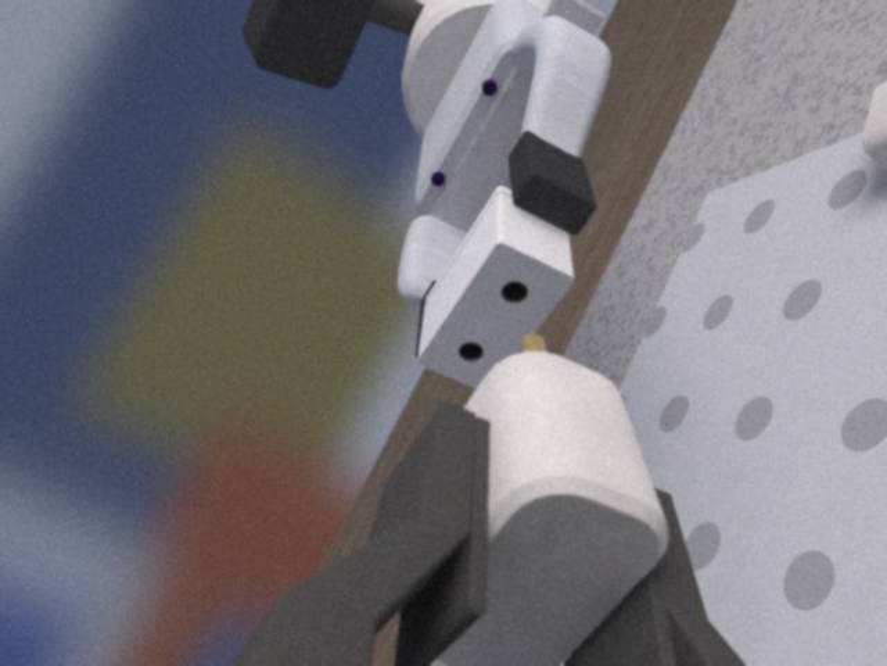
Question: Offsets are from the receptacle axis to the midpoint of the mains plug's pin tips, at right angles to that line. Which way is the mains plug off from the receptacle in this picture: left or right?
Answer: right

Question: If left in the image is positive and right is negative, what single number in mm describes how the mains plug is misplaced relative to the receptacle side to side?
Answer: -2.8 mm

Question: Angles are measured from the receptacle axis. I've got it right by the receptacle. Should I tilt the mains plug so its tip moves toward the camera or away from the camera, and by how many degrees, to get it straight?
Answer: Tip toward the camera, 7°

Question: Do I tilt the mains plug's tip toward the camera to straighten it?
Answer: Yes.

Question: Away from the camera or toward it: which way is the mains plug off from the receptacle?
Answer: toward

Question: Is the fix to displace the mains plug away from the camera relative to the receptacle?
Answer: Yes

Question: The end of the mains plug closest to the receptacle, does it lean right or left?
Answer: It leans left.

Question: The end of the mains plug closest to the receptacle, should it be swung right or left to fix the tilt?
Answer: It should be swung right.

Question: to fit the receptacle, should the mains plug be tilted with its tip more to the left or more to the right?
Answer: right
